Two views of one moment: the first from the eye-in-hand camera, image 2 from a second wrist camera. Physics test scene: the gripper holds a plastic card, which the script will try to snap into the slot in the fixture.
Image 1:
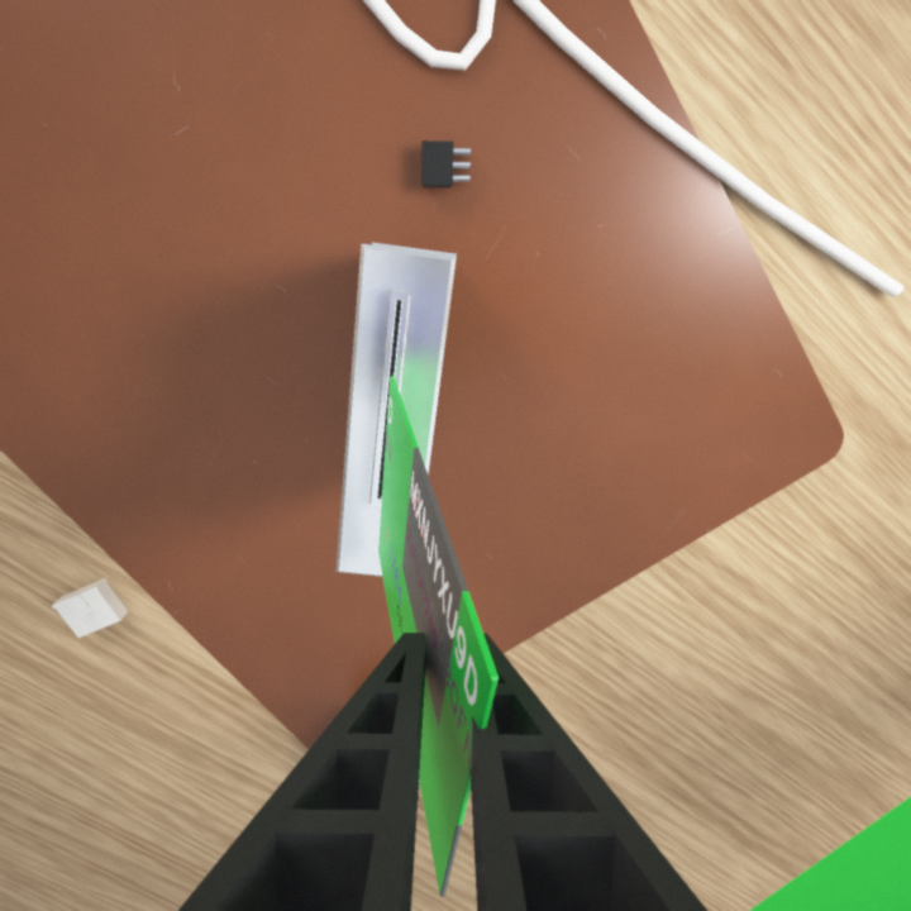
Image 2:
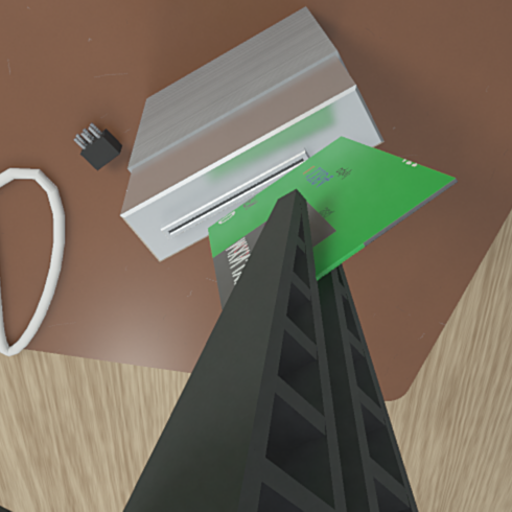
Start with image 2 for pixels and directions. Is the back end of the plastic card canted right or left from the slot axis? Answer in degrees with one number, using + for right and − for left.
5
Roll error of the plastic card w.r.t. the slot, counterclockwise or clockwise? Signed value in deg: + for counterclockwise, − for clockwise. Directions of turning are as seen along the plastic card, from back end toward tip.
2
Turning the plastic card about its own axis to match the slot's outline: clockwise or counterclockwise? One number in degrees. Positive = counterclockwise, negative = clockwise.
-2
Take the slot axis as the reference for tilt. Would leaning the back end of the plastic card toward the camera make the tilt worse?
Yes
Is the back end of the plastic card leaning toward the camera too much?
Yes
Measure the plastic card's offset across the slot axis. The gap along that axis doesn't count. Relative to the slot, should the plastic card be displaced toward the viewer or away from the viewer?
Away from the viewer
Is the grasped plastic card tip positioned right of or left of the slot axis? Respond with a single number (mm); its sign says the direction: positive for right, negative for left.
14.1
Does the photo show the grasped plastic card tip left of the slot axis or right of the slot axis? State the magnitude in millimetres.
Right, 14.1 mm
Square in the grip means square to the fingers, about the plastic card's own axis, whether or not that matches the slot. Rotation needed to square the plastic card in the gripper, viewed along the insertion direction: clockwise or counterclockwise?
Counterclockwise
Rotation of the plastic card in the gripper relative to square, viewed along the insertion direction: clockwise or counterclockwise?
Clockwise
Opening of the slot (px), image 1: [388, 405]
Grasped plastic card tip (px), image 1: [385, 471]
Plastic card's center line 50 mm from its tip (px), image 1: [418, 613]
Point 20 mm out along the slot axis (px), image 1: [382, 426]
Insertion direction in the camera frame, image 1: [-0.01, -0.33, 0.94]
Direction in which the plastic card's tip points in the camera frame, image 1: [-0.21, -0.53, 0.82]
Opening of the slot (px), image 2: [235, 196]
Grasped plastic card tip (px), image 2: [275, 182]
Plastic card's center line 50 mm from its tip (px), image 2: [306, 216]
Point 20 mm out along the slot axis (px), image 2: [237, 226]
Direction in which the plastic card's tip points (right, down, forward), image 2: [-0.20, -0.22, 0.95]
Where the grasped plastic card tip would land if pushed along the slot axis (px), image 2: [273, 172]
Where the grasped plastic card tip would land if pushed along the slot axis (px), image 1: [387, 462]
